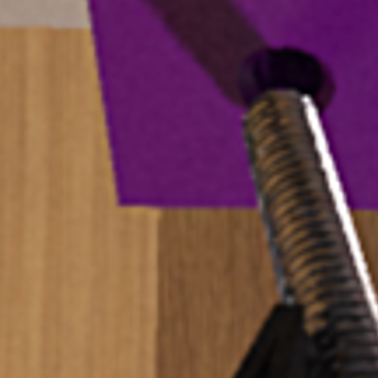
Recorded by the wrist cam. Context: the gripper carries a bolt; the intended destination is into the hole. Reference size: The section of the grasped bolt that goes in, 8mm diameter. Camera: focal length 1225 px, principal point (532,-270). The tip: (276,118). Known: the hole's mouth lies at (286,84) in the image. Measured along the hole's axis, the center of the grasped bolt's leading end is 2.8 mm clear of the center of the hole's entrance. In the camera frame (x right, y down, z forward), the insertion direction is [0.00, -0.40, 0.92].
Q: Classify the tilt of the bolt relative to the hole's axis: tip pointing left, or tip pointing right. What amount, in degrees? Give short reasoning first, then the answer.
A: Tip at (276,118)
30 mm back along its center line: (330,314)
If it were straight, that would be at (211,350)
The difference has a component of 104.6 px right
At about 11.24 px/mm, that's 104.6 / 11.24 = 9.3 mm
Its tail end leans asin(9.3 / 30) = 18° that way, so its tip points left
So: 18° left
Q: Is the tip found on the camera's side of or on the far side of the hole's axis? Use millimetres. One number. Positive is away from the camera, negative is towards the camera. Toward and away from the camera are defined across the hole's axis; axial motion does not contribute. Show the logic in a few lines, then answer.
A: Tip at (276,118), hole at (286,84)
Gap along the axis ≈ 2.8 mm
Pushed straight in, it lands at (281,101)
Its miss has a component of 17.7 px away from the camera
Scale that way ≈ 7.01 px/mm
Offset = 17.7 / 7.01 = 2.5 mm
So: 2.5
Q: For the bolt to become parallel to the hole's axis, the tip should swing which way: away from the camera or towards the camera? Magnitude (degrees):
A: 11° towards
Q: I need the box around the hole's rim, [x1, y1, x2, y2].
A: [249, 54, 322, 112]
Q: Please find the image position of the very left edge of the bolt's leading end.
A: (242,116)
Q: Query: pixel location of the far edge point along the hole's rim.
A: (278,111)
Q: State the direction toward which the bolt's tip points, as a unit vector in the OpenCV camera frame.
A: [-0.35, -0.30, 0.89]
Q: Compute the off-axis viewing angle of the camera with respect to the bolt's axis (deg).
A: 36
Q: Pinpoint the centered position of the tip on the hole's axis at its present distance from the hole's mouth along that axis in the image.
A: (281,100)
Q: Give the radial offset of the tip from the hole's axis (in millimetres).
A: 2.5
